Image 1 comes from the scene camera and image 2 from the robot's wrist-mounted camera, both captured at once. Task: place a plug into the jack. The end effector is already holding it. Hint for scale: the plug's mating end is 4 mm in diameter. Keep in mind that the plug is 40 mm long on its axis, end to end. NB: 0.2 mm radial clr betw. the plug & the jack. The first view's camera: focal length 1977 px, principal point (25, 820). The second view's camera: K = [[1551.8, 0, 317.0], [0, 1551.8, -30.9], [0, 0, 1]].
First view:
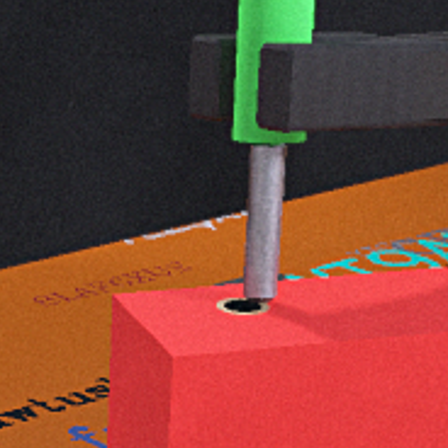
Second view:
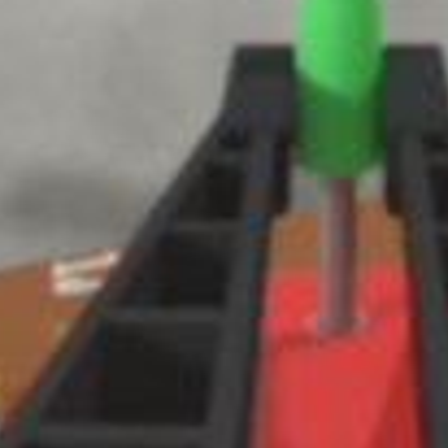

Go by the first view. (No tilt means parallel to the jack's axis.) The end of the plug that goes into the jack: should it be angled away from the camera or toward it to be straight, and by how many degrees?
Away from the camera, 8°

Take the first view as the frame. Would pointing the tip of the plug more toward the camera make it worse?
Yes

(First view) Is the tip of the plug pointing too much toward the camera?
Yes

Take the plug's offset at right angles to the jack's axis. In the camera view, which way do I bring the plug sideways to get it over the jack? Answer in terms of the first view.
To the left

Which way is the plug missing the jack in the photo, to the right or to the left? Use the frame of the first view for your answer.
It's missing it to the right.

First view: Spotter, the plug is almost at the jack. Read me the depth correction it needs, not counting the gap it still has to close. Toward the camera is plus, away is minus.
+1.3 mm
